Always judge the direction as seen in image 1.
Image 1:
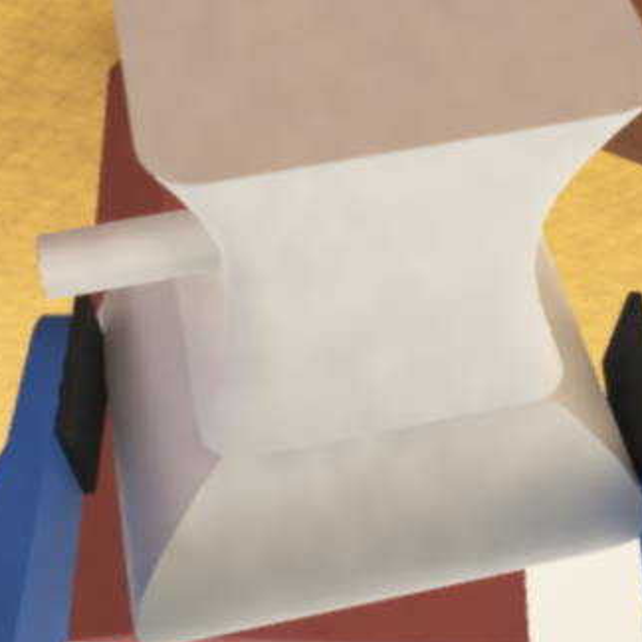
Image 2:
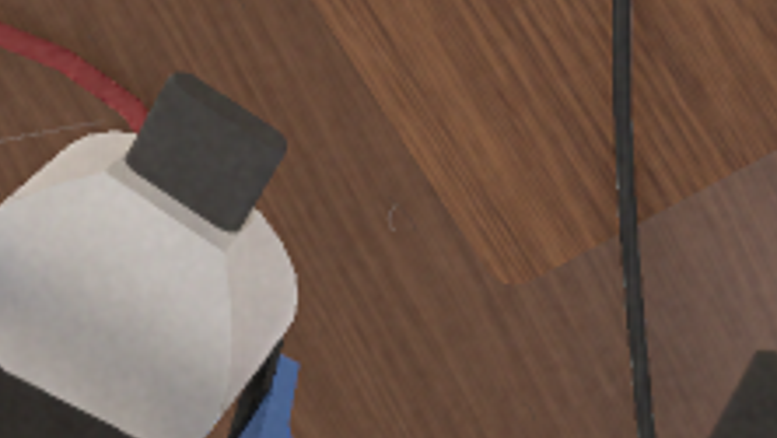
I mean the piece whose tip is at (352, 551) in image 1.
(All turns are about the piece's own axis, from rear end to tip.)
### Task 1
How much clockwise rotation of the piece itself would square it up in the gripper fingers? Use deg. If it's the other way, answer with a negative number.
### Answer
12
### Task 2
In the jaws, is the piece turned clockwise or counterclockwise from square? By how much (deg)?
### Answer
12° counterclockwise
